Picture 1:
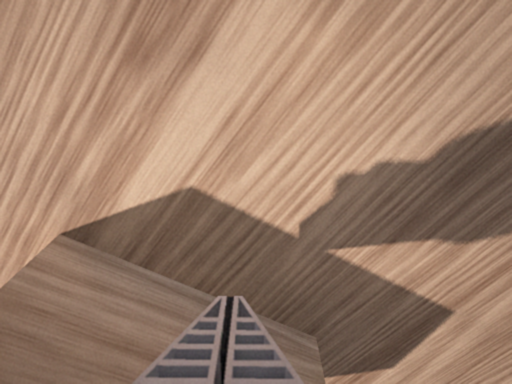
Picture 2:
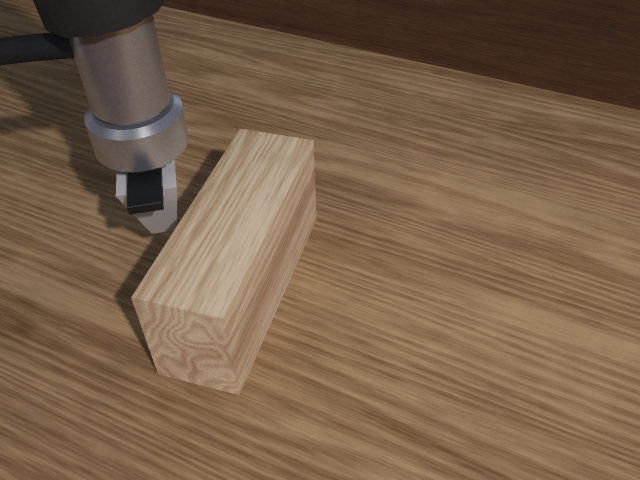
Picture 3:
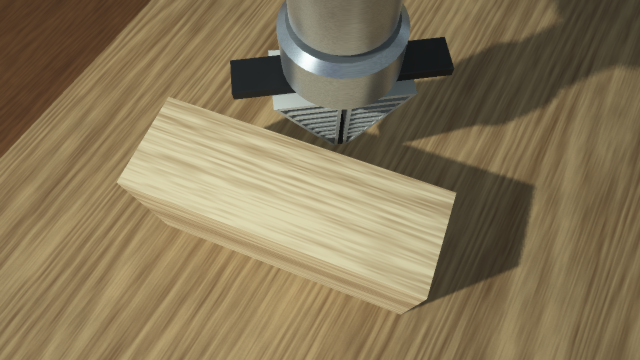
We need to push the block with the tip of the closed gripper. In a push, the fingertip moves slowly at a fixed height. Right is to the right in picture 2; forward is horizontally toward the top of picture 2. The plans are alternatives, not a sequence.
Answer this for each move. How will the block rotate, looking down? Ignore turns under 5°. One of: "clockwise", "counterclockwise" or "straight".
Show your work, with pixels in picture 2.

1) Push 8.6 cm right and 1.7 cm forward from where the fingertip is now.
Center of mass: [239, 251]
Path: [164, 226] to [291, 207]
Looking along the push, its line passes 3.5 cm left of the center of mass.
Pushing on the left turns it clockwise.
Answer: clockwise

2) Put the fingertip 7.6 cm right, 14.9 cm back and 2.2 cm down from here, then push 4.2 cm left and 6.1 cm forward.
Center of mass: [239, 251]
Path: [265, 442] to [203, 351]
Looking along the push, its line passes 5.2 cm left of the center of mass.
Pushing on the left turns it clockwise.
Answer: clockwise
